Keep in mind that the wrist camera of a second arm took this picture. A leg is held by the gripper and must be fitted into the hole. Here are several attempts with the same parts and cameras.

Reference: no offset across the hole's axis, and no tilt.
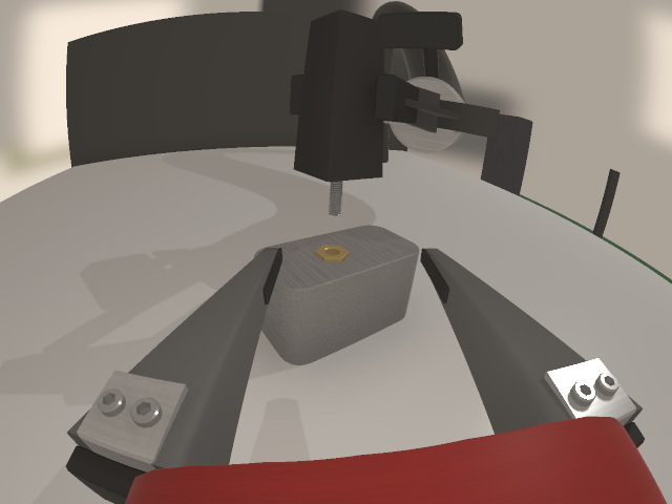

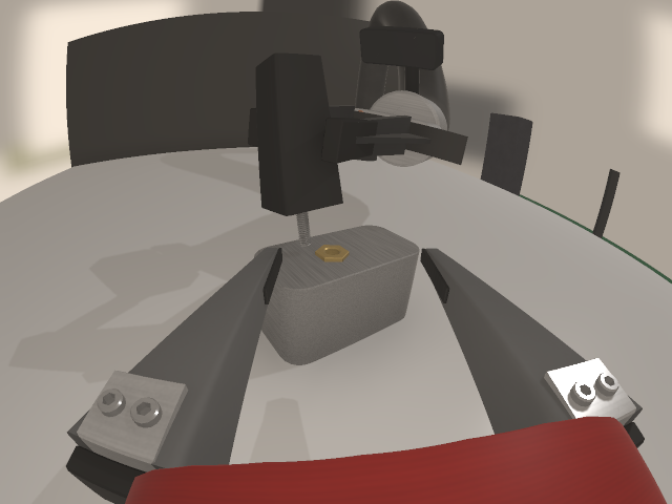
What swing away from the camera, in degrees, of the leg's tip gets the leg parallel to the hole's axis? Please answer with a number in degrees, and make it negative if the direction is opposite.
5
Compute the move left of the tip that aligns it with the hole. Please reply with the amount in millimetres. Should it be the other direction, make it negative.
-13
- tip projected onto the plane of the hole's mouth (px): x=305, y=248
